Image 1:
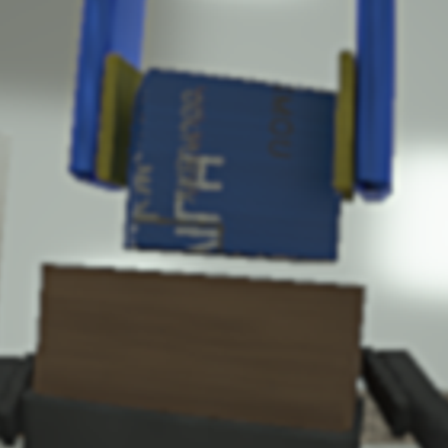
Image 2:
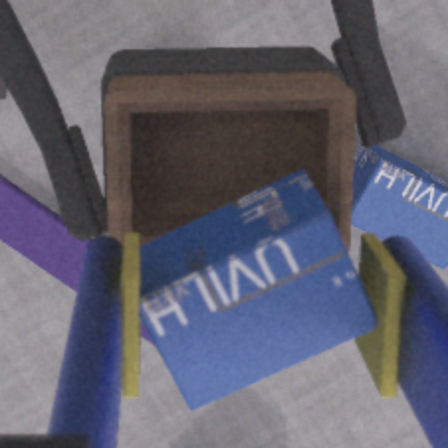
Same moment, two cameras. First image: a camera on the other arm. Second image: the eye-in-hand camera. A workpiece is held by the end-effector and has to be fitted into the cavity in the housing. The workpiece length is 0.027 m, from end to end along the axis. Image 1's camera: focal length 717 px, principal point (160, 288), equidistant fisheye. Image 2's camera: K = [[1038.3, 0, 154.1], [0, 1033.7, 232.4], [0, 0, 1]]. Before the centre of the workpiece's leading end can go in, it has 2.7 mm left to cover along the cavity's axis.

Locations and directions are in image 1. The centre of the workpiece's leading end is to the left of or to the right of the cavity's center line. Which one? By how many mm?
1 mm right

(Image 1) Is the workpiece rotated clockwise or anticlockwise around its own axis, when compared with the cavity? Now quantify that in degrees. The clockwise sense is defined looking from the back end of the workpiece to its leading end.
25° anticlockwise

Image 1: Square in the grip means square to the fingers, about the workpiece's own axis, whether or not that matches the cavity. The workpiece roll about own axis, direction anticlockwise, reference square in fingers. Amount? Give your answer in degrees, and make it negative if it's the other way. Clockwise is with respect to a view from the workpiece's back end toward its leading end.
27

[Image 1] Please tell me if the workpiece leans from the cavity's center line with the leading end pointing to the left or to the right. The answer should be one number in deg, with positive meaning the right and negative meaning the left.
0

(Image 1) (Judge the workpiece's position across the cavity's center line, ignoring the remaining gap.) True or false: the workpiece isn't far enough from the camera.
False

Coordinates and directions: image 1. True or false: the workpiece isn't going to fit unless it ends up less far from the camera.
True

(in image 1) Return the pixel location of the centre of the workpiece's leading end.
(224, 257)

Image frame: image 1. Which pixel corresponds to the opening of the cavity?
(217, 274)

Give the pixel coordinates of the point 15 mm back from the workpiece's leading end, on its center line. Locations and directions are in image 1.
(230, 164)

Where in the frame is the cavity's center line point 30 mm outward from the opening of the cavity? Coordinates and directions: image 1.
(229, 66)

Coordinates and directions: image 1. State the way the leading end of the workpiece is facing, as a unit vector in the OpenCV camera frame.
[-0.07, 1.00, 0.03]

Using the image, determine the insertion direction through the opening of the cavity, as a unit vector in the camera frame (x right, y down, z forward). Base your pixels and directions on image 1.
[-0.07, 1.00, 0.03]

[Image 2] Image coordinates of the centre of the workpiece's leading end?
(242, 257)

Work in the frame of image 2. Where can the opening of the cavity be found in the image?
(229, 176)

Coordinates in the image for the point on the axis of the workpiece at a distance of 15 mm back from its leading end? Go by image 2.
(250, 287)

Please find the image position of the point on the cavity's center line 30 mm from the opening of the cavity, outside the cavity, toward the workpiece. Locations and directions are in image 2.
(244, 227)

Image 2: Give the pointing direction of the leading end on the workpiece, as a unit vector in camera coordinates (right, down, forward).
[0.00, -0.29, 0.96]

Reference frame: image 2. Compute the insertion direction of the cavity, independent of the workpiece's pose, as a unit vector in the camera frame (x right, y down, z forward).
[0.00, -0.29, 0.96]

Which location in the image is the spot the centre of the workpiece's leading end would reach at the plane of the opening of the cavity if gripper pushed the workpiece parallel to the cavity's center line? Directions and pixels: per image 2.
(241, 252)

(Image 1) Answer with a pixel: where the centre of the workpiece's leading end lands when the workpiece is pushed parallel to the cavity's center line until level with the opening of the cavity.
(223, 274)
